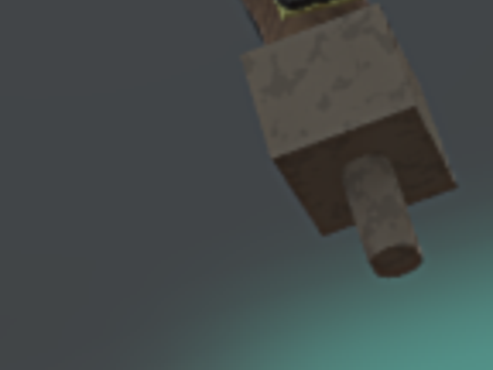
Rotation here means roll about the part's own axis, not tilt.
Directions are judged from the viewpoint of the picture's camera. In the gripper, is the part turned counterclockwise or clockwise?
counterclockwise
